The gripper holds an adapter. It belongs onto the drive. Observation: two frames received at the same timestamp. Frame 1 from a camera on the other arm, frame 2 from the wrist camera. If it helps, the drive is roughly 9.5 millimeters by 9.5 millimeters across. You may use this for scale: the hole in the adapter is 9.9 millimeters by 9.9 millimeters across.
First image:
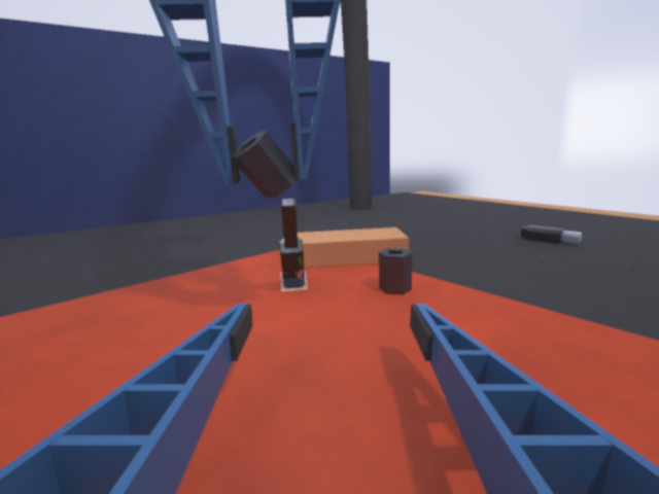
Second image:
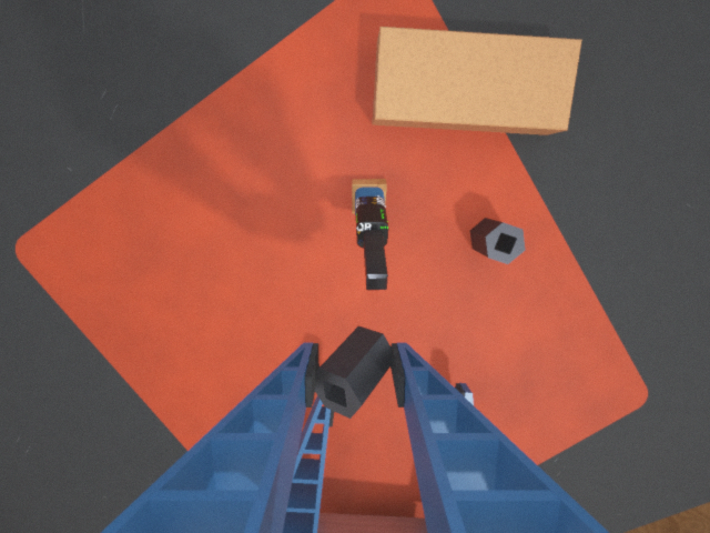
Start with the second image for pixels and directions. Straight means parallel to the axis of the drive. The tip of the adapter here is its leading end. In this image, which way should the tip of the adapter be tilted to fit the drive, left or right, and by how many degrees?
Left, 32 degrees

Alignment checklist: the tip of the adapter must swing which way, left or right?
left

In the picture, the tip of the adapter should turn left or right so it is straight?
left

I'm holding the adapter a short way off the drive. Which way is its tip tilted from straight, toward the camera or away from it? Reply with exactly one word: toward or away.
away

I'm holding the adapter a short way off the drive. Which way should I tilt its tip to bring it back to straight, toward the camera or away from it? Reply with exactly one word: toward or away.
toward

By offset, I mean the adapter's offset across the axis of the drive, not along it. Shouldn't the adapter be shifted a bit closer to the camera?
Yes

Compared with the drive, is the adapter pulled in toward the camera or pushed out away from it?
Pushed out

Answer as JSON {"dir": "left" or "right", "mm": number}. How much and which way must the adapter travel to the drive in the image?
{"dir": "right", "mm": 4.3}

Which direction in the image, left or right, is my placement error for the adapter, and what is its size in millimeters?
Left, 4.3 mm

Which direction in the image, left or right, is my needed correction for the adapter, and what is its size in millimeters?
Right, 4.3 mm

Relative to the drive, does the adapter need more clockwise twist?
Yes.

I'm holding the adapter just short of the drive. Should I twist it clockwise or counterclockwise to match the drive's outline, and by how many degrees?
Clockwise, 8 degrees.

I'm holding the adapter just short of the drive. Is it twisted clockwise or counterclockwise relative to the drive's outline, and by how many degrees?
Counterclockwise, 8 degrees.
